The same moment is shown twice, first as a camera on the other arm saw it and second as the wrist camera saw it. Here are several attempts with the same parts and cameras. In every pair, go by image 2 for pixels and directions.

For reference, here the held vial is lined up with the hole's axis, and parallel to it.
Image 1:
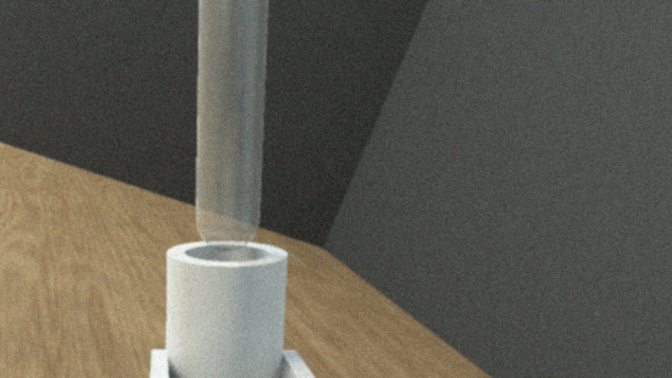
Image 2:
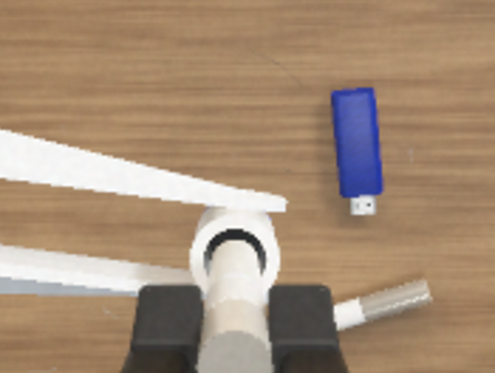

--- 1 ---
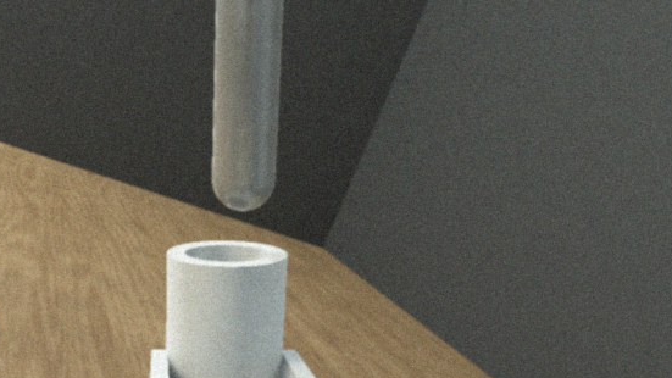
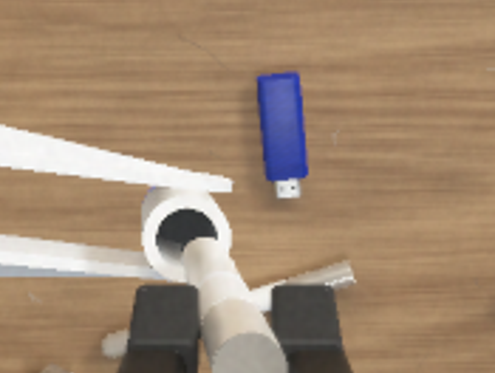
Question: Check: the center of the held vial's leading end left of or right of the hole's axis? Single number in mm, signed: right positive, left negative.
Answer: +3

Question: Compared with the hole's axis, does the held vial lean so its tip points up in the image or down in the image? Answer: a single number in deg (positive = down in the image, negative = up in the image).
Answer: 0.0

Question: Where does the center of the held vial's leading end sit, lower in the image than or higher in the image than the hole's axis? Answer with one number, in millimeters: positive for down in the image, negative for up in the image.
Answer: +3

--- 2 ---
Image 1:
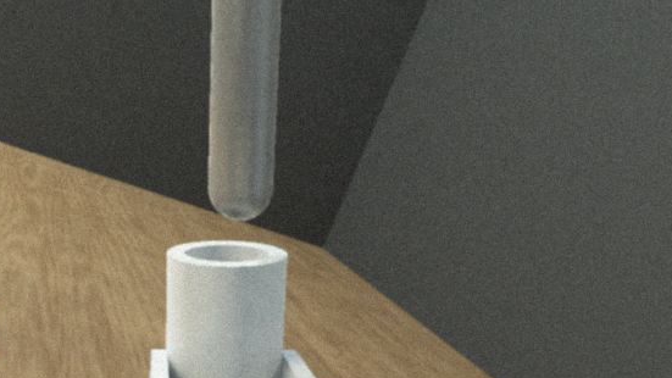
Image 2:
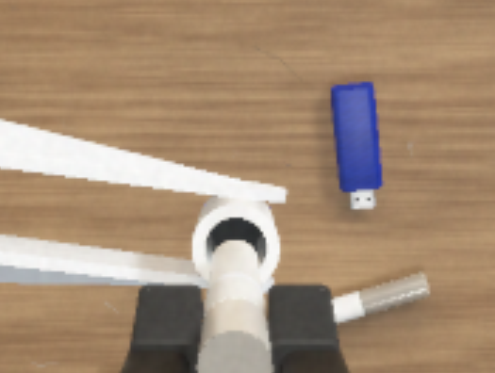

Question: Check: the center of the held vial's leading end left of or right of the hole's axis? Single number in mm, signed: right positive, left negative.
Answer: 0

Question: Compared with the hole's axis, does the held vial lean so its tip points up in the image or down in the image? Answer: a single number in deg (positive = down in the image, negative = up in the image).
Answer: 0.0

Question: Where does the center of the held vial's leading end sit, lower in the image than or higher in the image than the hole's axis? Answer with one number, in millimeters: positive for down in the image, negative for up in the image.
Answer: +2
